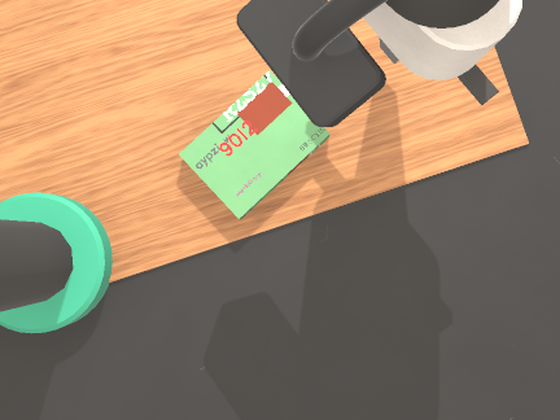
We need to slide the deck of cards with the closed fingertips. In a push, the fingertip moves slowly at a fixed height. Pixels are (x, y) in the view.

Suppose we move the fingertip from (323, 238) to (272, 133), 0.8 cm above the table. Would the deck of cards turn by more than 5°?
Yes
